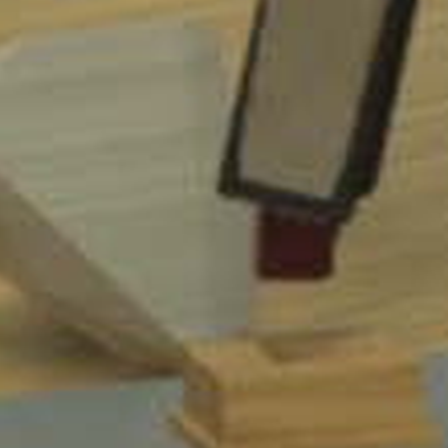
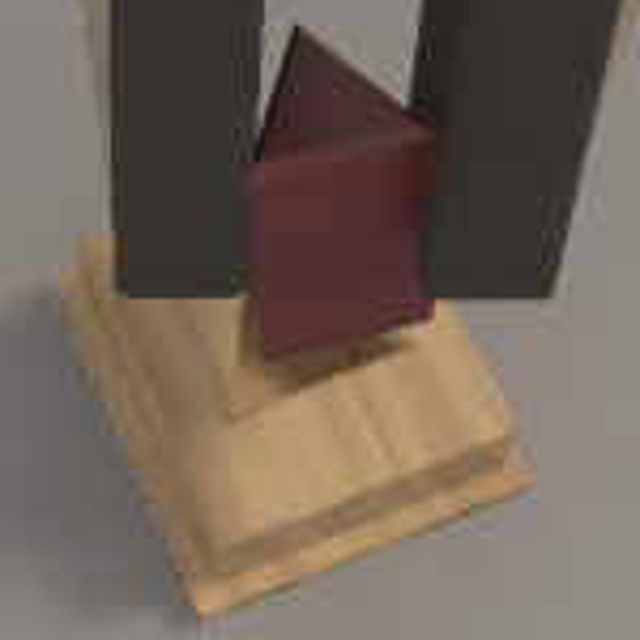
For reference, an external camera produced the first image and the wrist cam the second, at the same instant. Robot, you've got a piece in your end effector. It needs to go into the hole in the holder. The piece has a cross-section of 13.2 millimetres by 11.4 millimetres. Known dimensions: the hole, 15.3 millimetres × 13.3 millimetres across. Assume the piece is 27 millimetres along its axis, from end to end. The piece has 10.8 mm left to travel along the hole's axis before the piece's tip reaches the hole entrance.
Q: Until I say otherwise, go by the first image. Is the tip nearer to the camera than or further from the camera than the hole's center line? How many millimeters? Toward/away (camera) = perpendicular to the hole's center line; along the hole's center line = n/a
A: 2.1 mm nearer

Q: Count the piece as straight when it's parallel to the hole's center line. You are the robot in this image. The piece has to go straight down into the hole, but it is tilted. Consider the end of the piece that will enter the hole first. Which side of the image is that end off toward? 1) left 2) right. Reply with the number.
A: 1

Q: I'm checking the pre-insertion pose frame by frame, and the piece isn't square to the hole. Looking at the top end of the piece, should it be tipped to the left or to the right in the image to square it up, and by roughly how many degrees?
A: To the left, about 6°

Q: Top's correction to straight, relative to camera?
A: 5° toward the camera.

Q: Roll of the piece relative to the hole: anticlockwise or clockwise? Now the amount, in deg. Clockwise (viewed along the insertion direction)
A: 9° clockwise

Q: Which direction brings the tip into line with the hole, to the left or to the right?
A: right
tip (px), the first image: (279, 279)
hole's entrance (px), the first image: (299, 350)
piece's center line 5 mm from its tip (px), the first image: (281, 243)
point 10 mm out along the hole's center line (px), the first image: (296, 280)
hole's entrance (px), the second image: (293, 333)
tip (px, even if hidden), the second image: (334, 304)
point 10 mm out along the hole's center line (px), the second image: (301, 282)
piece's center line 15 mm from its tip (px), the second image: (329, 202)
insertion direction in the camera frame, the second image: [0.01, 0.33, 0.94]
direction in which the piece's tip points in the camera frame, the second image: [0.11, 0.41, 0.91]
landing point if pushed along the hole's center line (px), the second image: (325, 357)
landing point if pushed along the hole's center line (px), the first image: (282, 354)

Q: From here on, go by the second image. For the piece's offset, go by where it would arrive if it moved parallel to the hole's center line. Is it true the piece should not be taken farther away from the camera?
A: No

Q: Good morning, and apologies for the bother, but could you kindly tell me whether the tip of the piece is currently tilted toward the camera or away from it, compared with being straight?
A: Toward

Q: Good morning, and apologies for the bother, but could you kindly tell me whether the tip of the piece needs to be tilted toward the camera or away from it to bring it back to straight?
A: Away
